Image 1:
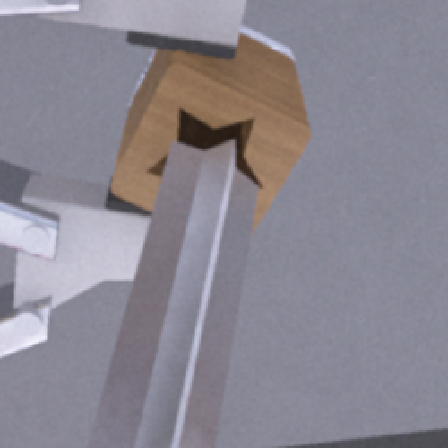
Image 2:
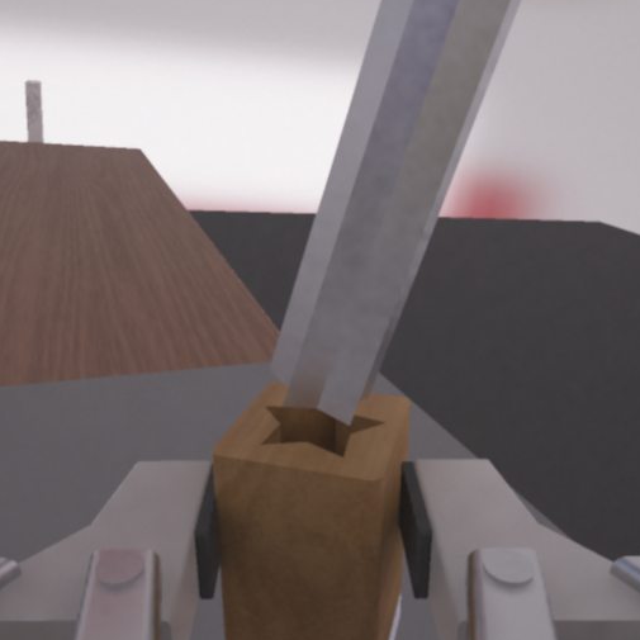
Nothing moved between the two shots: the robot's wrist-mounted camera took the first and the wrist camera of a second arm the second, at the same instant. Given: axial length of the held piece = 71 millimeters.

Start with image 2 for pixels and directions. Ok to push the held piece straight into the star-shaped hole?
Not yet. Tilt the held piece's back end 17 degrees left and 5 degrees away from the camera, pivoting on its leading end. Twist it 15 degrees clockwise, as seen from its back end. Then guide it straight in.
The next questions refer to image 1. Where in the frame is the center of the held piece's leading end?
(208,174)
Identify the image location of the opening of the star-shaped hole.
(208,161)
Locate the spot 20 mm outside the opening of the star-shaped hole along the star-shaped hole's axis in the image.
(206,228)
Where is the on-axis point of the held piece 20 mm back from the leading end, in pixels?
(183,283)
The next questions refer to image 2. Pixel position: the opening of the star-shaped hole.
(318,423)
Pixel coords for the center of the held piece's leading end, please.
(318,392)
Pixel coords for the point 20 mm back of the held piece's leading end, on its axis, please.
(370,241)
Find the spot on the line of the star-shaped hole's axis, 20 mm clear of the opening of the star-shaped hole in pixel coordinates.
(317,267)
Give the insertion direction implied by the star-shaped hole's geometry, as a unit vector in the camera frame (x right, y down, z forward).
[0.01, 0.94, 0.33]
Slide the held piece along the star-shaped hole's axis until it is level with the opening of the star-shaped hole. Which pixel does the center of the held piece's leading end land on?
(318,423)
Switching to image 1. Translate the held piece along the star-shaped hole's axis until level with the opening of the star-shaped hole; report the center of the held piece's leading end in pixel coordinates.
(208,162)
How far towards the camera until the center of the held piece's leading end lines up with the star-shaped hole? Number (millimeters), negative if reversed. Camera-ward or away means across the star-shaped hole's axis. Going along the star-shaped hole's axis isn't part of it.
0.0
